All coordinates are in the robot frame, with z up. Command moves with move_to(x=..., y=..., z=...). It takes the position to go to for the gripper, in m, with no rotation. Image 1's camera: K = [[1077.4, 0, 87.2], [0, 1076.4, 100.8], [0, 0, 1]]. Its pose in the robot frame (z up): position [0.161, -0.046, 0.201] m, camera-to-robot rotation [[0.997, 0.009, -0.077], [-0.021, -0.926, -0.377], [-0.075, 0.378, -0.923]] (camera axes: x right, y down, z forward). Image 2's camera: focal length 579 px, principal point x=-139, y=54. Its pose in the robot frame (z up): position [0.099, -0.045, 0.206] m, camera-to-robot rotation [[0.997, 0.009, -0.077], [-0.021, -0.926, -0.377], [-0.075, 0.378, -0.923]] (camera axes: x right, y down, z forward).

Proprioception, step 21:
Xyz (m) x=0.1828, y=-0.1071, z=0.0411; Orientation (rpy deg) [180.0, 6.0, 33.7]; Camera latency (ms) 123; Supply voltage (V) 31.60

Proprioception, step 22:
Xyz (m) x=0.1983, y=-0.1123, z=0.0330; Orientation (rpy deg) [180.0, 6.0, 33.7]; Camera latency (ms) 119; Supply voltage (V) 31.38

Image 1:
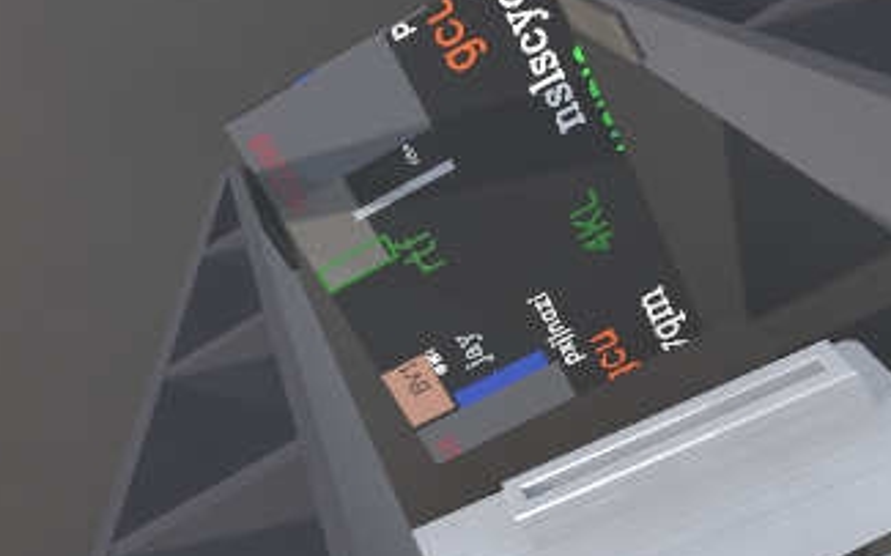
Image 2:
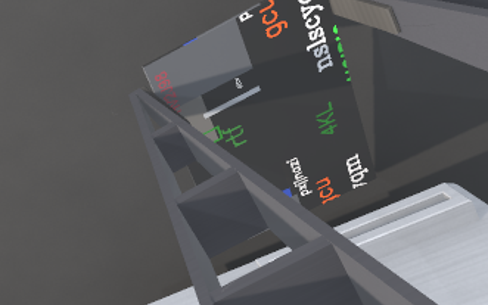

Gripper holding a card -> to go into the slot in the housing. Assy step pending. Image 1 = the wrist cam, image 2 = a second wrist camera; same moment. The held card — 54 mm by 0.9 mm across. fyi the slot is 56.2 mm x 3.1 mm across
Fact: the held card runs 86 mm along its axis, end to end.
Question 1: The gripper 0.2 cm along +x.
move_to(x=0.2003, y=-0.1123, z=0.0330)
